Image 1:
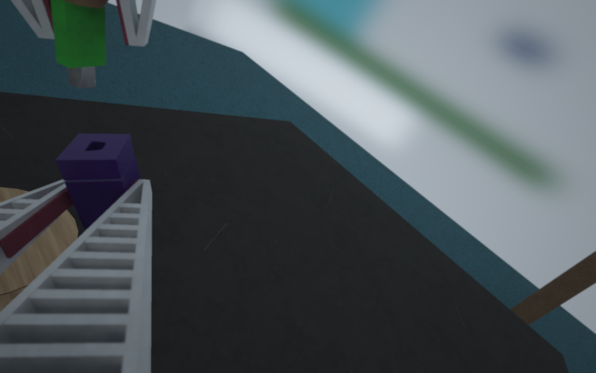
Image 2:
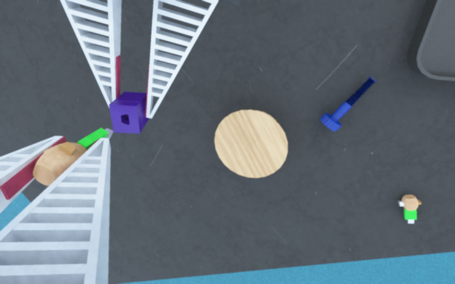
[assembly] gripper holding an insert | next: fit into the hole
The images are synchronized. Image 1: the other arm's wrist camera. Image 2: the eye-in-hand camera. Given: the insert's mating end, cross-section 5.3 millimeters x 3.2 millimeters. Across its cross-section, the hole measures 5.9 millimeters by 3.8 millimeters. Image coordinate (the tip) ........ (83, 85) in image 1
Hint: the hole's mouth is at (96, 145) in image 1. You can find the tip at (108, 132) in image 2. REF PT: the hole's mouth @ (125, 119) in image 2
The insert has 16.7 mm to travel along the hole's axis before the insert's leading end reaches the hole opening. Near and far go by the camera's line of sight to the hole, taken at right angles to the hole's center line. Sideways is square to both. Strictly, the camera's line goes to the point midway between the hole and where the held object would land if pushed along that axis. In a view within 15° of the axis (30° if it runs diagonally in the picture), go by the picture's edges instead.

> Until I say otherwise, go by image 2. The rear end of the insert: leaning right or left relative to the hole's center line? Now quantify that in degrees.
left, 10°
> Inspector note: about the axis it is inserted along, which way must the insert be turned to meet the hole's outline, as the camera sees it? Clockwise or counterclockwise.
counterclockwise
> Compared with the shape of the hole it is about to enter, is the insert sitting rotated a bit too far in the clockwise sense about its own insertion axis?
Yes
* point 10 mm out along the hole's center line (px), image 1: (85, 110)
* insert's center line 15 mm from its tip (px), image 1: (80, 18)
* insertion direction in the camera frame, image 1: [-0.12, 0.82, 0.56]
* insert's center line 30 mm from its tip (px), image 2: (51, 170)
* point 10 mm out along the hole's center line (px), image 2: (118, 127)
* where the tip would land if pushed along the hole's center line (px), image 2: (121, 118)
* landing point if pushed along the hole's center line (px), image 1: (102, 146)
